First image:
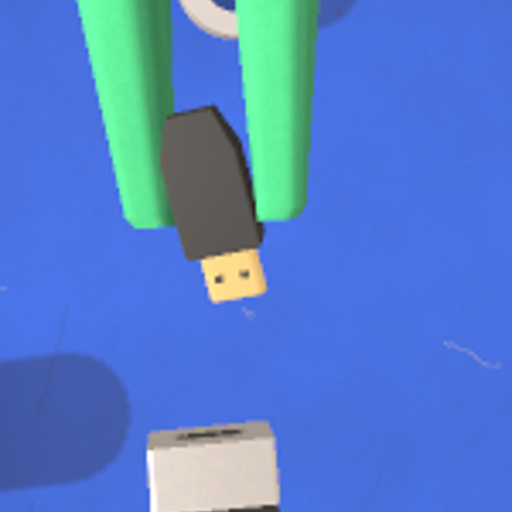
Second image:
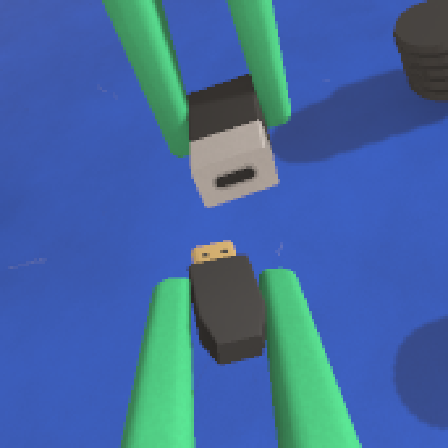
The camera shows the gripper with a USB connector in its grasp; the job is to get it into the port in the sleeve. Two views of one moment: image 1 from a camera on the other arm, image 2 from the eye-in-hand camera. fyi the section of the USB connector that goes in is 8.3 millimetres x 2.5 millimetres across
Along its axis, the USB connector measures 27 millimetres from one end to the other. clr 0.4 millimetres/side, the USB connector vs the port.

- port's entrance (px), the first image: (209, 434)
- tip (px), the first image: (239, 295)
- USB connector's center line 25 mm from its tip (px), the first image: (193, 126)
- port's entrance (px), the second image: (235, 177)
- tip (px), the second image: (212, 249)
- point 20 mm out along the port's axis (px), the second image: (246, 260)
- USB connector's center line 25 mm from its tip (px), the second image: (237, 340)
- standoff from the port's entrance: 18.1 mm
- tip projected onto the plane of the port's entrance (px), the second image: (206, 175)
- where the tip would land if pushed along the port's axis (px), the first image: (252, 435)
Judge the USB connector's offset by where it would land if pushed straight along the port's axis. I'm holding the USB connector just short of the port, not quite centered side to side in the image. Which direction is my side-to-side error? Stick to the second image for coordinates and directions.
Leftward.
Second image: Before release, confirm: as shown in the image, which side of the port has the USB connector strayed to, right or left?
Left
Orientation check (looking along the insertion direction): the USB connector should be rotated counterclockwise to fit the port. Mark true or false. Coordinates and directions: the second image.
True
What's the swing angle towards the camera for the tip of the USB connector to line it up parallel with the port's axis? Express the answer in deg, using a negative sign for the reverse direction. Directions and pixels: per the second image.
18.7
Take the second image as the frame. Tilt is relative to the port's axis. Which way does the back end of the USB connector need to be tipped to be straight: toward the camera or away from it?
The back end needs to be tipped away from the camera.
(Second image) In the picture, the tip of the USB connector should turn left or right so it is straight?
right
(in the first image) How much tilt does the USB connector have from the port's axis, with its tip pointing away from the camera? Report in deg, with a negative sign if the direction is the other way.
17.1
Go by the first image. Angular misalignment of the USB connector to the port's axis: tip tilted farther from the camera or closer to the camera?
farther
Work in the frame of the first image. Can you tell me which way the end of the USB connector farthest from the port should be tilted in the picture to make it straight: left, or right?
Right
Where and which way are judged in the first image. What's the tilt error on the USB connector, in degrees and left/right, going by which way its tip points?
10.4° right
